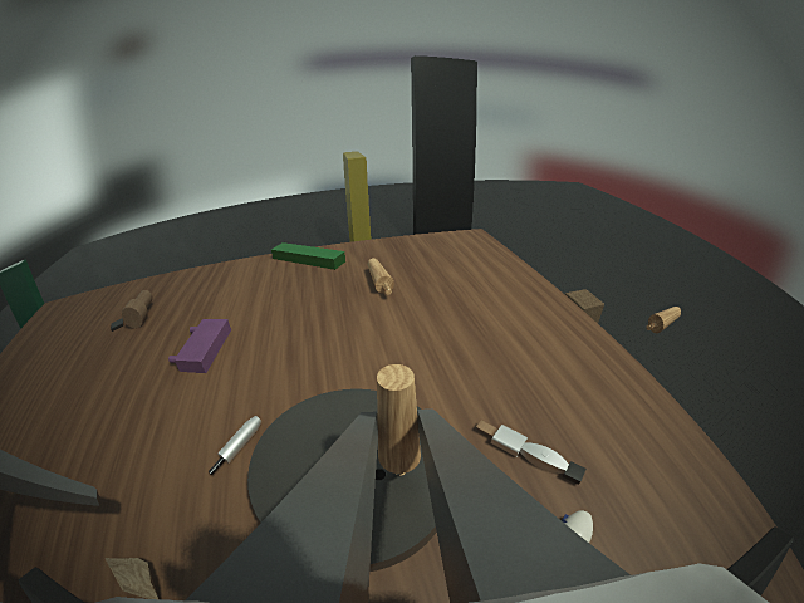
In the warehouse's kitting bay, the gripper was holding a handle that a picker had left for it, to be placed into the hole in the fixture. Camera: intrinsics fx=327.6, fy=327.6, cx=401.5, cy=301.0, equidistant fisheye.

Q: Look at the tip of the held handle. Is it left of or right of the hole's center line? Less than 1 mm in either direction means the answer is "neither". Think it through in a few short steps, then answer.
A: Tip at [400, 471], hole at [379, 474]
Gap along the axis ≈ 2.3 mm
Pushed straight in, it lands at [400, 473]
Its miss has a component of 21.2 px right
Scale that way ≈ 1.92 px/mm
Offset = 21.2 / 1.92 = 11.0 mm
Final answer: Right
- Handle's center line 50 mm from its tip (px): [397, 413]
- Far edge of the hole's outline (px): [378, 468]
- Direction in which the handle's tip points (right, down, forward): [0.02, 0.85, 0.53]
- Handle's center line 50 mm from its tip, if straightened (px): [397, 413]
